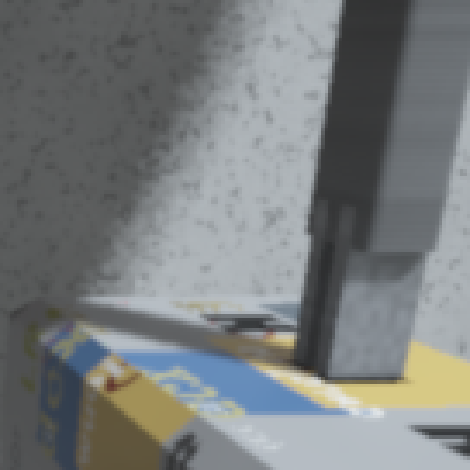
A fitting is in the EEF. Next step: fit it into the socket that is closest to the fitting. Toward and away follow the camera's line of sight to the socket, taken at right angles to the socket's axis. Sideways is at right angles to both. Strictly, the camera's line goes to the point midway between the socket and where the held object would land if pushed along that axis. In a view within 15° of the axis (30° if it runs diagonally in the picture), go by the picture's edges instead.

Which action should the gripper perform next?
It's lined up and straight, so guide it straight in.

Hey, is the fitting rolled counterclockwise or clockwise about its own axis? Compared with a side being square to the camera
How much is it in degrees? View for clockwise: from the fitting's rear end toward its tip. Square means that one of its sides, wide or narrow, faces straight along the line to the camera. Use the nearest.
counterclockwise, 30°

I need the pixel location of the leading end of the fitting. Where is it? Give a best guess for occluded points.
(345, 368)

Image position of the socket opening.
(346, 371)

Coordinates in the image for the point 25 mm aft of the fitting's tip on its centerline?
(403, 36)

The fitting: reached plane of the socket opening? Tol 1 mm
yes

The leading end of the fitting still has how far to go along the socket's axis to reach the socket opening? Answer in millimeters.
0.2 mm

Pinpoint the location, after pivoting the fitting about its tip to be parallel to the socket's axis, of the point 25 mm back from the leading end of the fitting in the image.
(405, 36)

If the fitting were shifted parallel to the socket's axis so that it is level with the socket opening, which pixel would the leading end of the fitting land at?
(345, 370)
